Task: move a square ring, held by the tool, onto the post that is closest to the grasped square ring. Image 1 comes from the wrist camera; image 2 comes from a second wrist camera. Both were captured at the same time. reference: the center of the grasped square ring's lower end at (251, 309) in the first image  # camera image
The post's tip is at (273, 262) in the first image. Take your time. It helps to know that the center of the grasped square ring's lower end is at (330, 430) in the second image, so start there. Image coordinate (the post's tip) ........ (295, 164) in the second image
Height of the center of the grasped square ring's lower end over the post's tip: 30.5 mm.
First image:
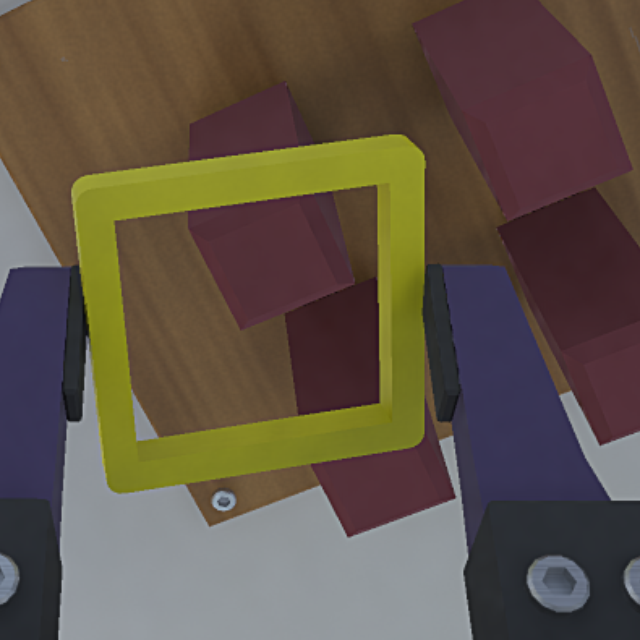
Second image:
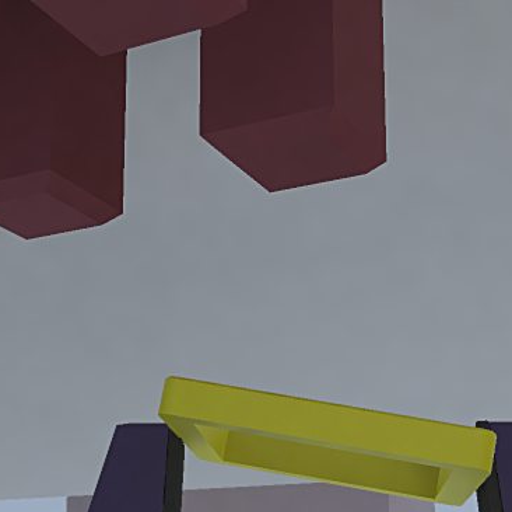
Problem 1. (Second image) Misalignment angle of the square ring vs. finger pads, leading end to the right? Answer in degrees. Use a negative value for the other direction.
11
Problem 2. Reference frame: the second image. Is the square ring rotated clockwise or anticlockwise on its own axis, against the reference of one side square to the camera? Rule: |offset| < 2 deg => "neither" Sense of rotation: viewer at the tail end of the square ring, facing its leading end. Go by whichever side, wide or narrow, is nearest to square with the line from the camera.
anticlockwise
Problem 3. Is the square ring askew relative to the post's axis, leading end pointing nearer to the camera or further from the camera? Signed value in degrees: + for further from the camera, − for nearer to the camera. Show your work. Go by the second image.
If it were straight, the square ring would be seen about 80° from end-on
It's seen about 81° from end-on
Its tail end leans 81 - 80 = 1° further from the camera, so its leading end points nearer to the camera
Answer: -1
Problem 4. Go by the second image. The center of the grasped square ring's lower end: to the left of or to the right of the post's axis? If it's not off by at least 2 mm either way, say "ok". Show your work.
Leading end at (330, 430), post at (295, 164)
Gap along the axis ≈ 30.5 mm
Pushed straight on, it lands at (327, 192)
Its miss has a component of 31.6 px to the right
Scale that way ≈ 8.15 px/mm
Offset = 31.6 / 8.15 = 3.9 mm
Answer: right
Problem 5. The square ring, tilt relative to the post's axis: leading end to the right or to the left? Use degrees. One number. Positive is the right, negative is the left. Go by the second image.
11
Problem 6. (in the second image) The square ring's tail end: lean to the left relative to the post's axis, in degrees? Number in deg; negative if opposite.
11
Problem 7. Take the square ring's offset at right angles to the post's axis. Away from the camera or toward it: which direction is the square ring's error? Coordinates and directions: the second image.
Away from the camera.
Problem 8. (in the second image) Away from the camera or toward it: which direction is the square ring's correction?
Toward the camera.
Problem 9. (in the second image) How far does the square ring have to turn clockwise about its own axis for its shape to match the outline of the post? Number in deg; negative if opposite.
-21
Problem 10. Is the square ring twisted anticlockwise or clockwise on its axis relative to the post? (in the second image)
clockwise
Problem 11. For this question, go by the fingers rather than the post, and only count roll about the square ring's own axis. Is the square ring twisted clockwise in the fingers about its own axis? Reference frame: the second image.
no
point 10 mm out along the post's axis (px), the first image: (277, 297)
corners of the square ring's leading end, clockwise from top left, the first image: (69, 176), (410, 130), (411, 426), (103, 474)
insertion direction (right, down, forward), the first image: [0.04, -0.41, 0.91]
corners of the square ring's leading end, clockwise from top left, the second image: (163, 373), (499, 430), (465, 476), (205, 430)
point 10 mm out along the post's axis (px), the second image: (296, 244)
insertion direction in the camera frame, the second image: [0.00, -0.98, 0.20]
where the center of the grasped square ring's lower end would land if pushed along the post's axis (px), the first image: (242, 201)
